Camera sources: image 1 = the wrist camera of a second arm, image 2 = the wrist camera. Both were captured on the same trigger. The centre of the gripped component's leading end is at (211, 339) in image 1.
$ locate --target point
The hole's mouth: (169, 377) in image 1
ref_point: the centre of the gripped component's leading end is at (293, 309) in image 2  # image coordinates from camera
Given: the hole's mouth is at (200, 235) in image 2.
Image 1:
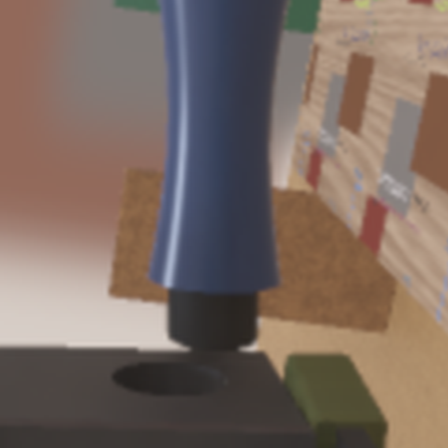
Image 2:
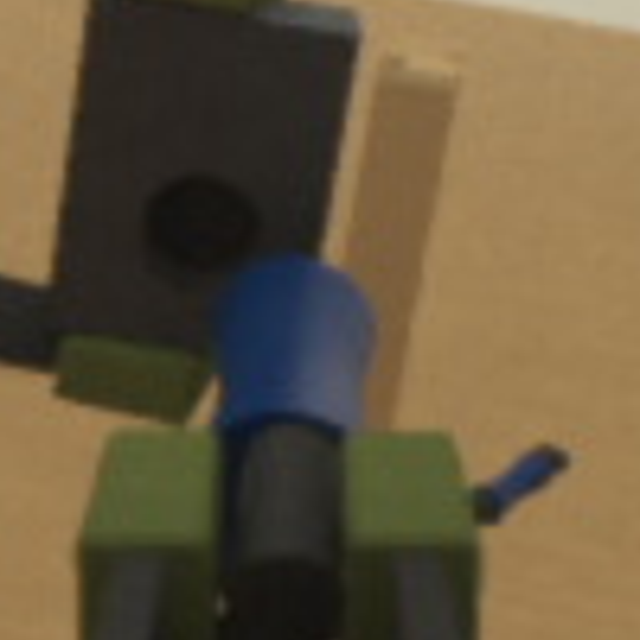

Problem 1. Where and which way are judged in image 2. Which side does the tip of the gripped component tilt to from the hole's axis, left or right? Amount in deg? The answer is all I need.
1.1 degrees right

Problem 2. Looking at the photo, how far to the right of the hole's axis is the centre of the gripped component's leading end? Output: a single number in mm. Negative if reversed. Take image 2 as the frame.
10.4

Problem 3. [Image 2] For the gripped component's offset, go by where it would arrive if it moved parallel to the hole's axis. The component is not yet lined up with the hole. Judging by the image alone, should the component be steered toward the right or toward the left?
Toward the left

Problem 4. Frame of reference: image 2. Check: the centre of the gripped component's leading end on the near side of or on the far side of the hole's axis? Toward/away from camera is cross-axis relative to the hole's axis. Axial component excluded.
Far side

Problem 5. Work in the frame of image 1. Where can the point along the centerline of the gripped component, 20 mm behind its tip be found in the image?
(217, 178)

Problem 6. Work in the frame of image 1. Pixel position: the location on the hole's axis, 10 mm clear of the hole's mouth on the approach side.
(171, 289)

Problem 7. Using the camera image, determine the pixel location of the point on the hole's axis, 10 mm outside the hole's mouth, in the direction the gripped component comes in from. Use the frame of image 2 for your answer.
(193, 265)

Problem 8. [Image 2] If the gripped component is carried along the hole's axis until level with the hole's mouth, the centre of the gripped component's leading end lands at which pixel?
(293, 303)

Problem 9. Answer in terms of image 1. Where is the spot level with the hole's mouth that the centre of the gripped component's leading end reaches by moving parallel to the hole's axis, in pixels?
(211, 353)
